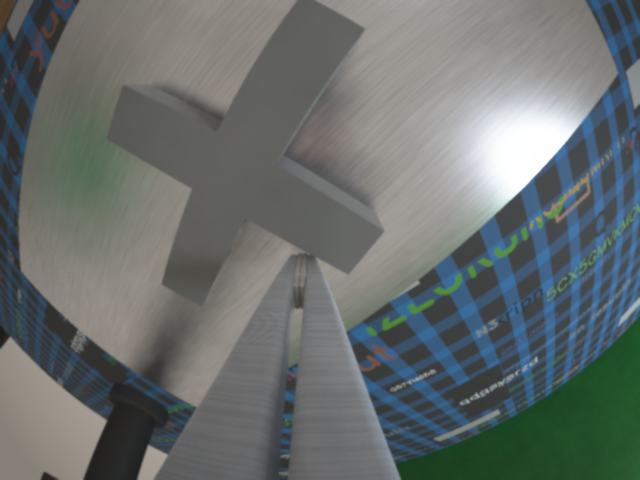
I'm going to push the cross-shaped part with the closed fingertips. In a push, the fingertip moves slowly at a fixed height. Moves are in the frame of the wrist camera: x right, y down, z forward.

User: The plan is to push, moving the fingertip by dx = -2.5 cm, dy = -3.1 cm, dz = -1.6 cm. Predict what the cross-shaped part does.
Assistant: It slides along with almost no turn.

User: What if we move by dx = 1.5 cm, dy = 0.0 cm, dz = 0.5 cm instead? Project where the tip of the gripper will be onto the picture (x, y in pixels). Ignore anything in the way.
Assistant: (332, 263)

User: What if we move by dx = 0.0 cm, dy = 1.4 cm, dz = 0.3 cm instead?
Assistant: (303, 290)
